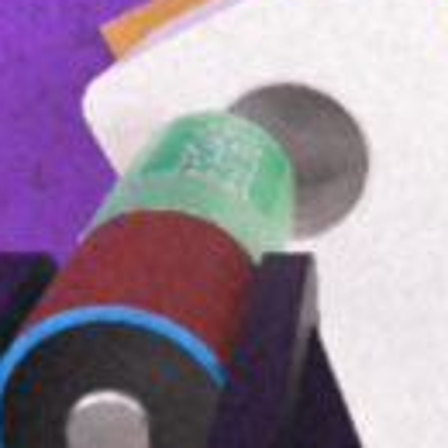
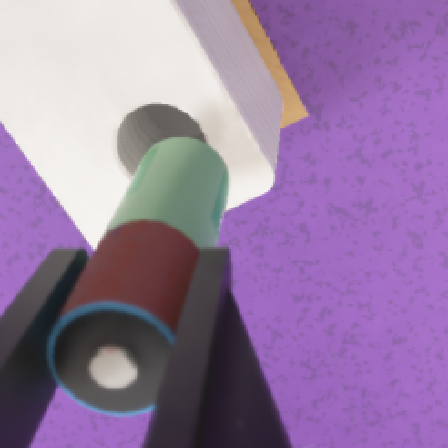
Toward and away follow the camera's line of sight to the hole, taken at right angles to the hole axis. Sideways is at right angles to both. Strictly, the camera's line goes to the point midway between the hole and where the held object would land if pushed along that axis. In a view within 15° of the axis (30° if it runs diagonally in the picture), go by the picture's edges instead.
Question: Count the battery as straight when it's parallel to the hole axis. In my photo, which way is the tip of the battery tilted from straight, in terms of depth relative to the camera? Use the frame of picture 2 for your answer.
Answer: Away from the camera

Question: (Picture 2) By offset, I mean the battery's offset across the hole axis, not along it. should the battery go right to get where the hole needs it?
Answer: no
